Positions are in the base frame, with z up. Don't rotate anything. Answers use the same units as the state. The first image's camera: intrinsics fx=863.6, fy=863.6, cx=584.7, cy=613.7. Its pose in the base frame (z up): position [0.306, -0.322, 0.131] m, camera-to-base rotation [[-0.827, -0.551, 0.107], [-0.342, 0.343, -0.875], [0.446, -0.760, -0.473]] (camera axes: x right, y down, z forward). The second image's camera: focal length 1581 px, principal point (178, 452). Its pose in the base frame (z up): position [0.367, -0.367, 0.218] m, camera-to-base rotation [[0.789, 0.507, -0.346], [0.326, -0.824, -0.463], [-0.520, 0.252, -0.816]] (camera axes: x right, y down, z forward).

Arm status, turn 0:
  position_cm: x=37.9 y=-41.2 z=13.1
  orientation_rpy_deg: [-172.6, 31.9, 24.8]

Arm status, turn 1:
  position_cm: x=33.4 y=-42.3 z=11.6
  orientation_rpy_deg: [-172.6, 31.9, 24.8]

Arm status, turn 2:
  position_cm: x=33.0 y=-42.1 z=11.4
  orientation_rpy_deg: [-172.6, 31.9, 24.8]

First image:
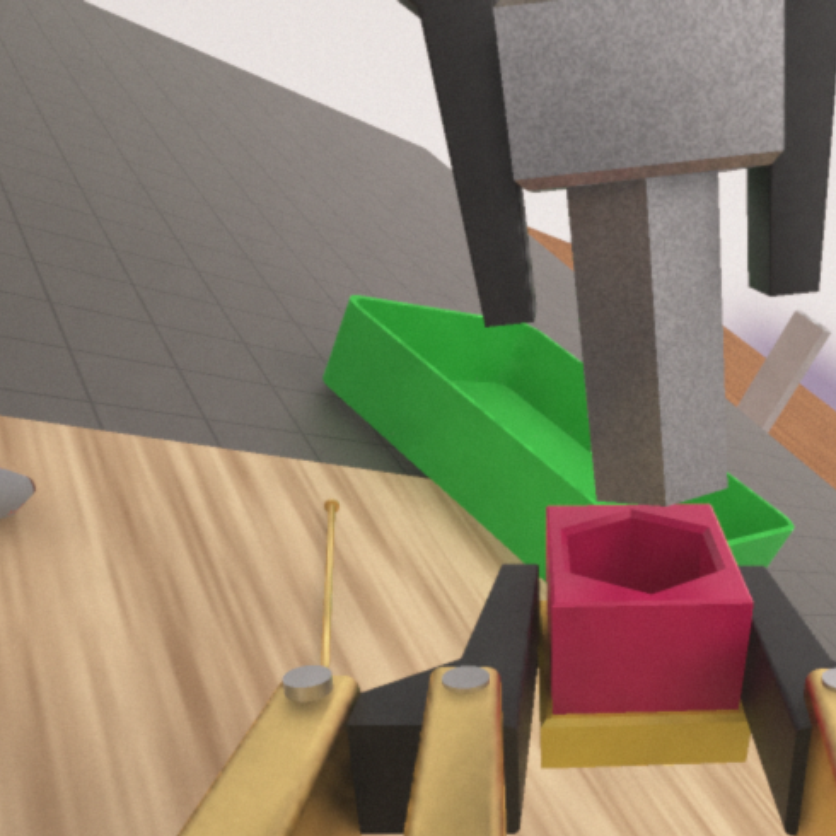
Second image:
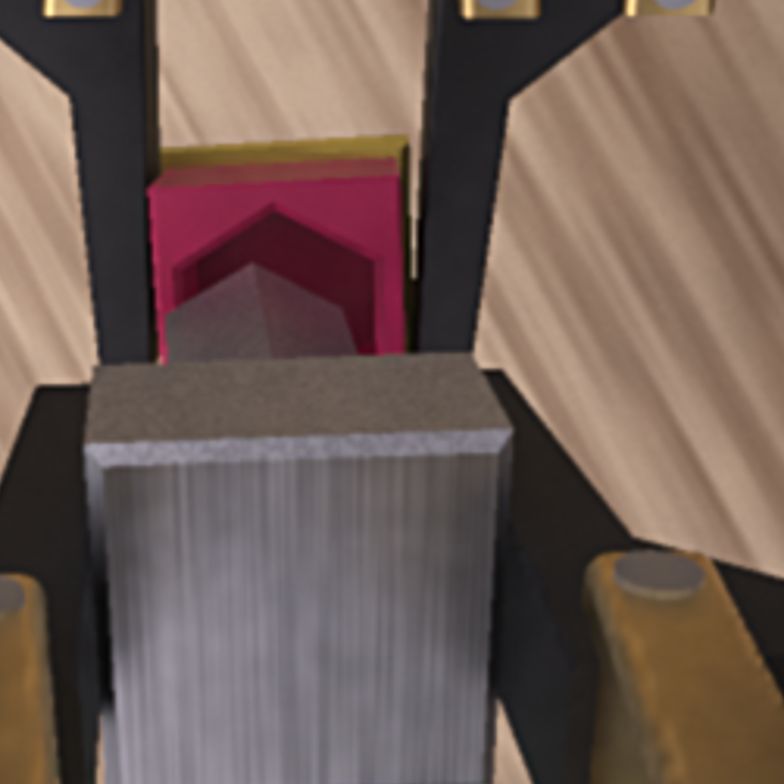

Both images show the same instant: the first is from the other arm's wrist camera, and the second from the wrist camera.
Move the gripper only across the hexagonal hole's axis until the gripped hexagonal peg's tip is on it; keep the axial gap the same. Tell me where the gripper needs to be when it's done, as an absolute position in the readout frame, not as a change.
x=33.1 y=-41.9 z=11.3
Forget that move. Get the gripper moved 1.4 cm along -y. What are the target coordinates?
x=33.0 y=-43.5 z=11.4
